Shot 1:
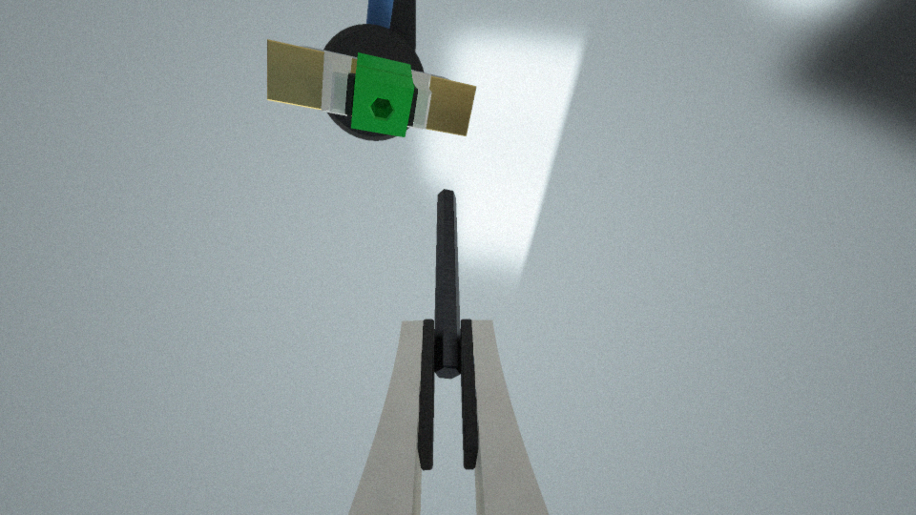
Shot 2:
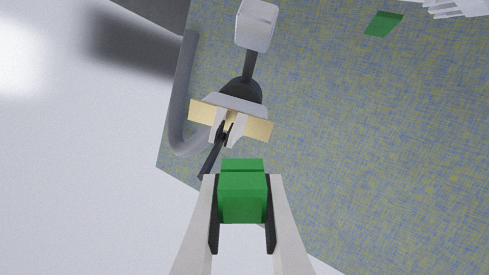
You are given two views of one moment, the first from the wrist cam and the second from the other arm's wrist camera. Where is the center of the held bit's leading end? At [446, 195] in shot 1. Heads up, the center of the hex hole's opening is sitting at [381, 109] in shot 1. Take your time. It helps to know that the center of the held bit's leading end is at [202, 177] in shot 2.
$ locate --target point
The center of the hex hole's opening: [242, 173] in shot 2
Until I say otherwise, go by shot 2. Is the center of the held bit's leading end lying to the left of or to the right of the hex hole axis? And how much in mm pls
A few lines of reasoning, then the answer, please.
Tip at [202, 177], hex hole at [242, 173]
Gap along the axis ≈ 20.0 mm
Pushed straight in, it lands at [195, 201]
Its miss has a component of 42.1 px to the left
Scale that way ≈ 2.0 px/mm
Offset = 42.1 / 2.0 = 21.0 mm
Answer: left, 21.0 mm

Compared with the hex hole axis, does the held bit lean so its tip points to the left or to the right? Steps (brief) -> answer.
Tip at [202, 177]
50 mm back along its center line: [219, 142]
If it were straight, that would be at [212, 140]
The difference has a component of 7.1 px to the right
At about 1.22 px/mm, that's 7.1 / 1.22 = 5.8 mm
Its back end leans asin(5.8 / 50) = 7° that way, so its tip points to the left
Answer: left

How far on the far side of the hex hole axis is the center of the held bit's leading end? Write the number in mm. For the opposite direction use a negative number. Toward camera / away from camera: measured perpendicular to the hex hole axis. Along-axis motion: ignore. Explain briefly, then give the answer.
Shot 2: tip at [202, 177], hex hole at [242, 173]
Shot 1: tip at [446, 195], hex hole at [381, 109]
Let g be the gap along the axis, d the offset away from shot 2's camera, and s the offset to the right in shot 2
s ≈ -21.0 mm
In shot 2 it looks -2.3 mm out along the axis: 0.58 g - 0.8 d - 0.14 s = -2.3
In shot 1 it looks 26.9 mm out along the axis: 0.42 g + 0.91 d + 0.03 s = 26.9
Solving: g = 20.0 mm, d = 21.0 mm
Answer: 21.0

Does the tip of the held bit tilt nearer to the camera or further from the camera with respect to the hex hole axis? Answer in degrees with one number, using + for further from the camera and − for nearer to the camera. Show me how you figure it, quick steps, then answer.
Tip at [202, 177]
50 mm back along its center line: [219, 142]
If it were straight, that would be at [212, 140]
The difference has a component of 0.7 px further from the camera
At about 1.08 px/mm, that's 0.7 / 1.08 = 0.6 mm
Its back end leans asin(0.6 / 50) = 1° that way, so its tip points nearer to the camera
Answer: -1
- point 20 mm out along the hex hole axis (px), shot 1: [382, 138]
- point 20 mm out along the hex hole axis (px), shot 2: [242, 153]
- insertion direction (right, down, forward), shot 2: [0.01, 0.44, -0.90]
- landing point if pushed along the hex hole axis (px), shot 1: [440, 164]
